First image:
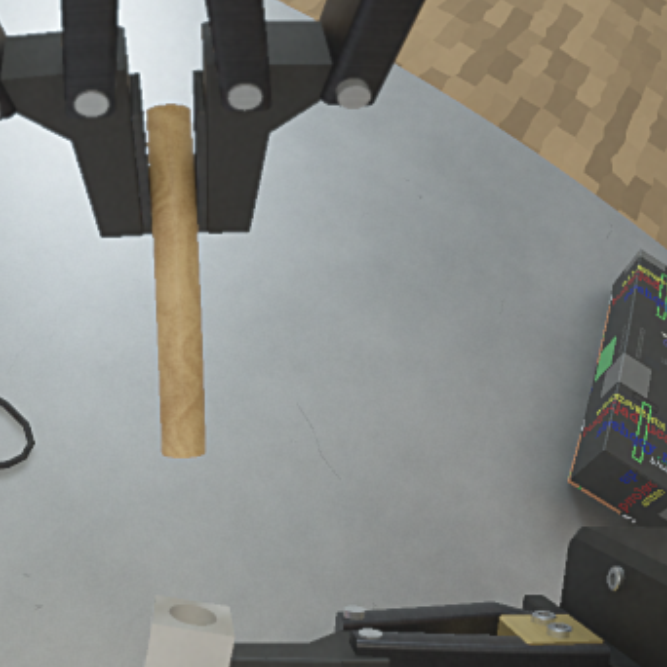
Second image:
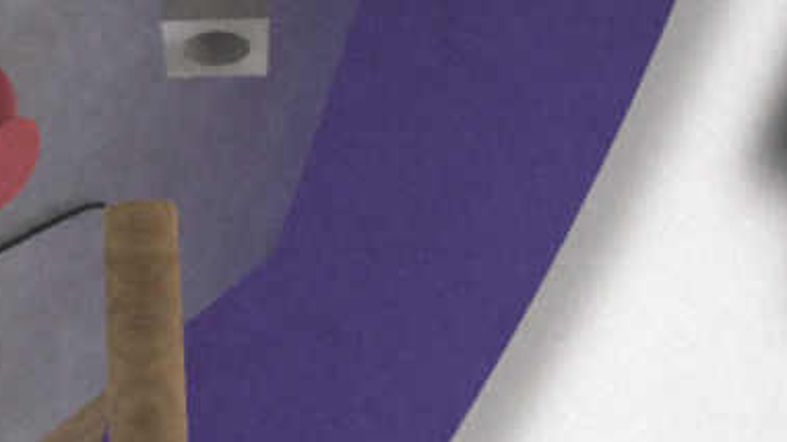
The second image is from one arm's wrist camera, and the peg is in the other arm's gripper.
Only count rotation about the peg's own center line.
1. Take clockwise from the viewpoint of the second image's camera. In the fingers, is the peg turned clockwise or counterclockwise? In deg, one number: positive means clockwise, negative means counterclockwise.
0
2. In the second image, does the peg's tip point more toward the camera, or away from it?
Away
